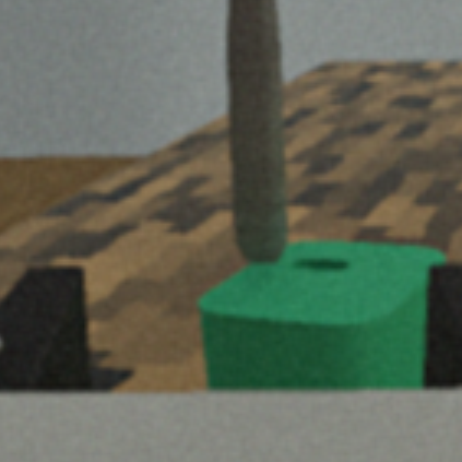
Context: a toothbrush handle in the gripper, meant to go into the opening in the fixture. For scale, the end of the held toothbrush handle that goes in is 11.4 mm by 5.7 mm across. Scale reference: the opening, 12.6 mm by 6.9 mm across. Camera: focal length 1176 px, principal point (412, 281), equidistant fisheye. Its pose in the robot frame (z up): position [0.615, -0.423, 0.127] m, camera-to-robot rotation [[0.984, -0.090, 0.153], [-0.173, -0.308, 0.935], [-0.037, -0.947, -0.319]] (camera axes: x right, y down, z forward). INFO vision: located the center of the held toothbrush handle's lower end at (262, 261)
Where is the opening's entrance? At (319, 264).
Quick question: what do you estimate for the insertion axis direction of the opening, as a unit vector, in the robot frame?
[0.00, 0.00, -1.00]
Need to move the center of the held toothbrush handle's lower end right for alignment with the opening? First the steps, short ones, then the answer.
Leading end at (262, 261), opening at (319, 264)
Gap along the axis ≈ 1.4 mm
Pushed straight in, it lands at (262, 268)
Its miss has a component of 57.1 px left
Scale that way ≈ 5.07 px/mm
Offset = 57.1 / 5.07 = 11.3 mm
Answer: Yes
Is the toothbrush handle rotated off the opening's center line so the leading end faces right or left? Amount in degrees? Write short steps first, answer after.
Leading end at (262, 261)
30 mm back along its center line: (255, 109)
If it were straight, that would be at (251, 111)
The difference has a component of 4.4 px right
At about 5.23 px/mm, that's 4.4 / 5.23 = 0.8 mm
Its back end leans asin(0.8 / 30) = 2° that way, so its leading end points left
Answer: 2° left
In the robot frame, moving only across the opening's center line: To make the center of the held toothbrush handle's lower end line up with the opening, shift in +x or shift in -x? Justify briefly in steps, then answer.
Move right ≈ 11.3 mm, along [1.00, -0.05, 0.00]
Move away from the camera ≈ -0.2 mm, along [0.05, 1.00, 0.00]
x: 11.3 × 1.0 + -0.2 × 0.05 = 11.3 mm
Answer: +x
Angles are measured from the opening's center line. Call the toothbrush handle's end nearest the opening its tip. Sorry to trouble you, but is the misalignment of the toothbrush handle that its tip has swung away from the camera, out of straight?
No
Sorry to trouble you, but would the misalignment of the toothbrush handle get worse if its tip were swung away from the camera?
No
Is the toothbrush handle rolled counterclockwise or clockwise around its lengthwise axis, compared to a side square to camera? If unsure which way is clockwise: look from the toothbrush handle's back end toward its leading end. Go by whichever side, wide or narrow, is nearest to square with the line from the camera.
Clockwise
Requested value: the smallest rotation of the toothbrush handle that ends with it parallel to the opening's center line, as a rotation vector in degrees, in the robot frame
[4, -2, 0]
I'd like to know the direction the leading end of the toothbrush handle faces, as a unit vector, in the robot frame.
[-0.03, -0.07, -1.00]
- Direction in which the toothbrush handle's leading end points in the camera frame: [0.02, 0.97, 0.25]
